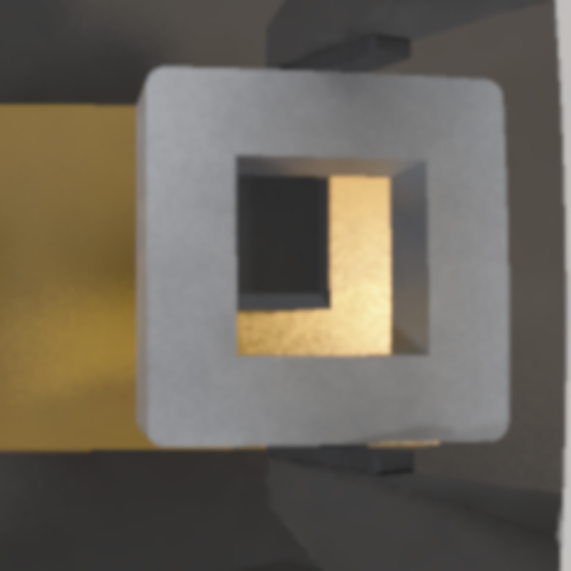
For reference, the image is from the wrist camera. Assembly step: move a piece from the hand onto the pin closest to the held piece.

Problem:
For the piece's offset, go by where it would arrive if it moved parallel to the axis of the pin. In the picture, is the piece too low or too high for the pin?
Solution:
It's too low in the picture.
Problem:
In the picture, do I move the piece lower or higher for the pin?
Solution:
Move it higher in the picture.
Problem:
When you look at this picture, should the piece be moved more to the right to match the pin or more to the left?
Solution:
left
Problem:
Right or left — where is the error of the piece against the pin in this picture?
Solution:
Right
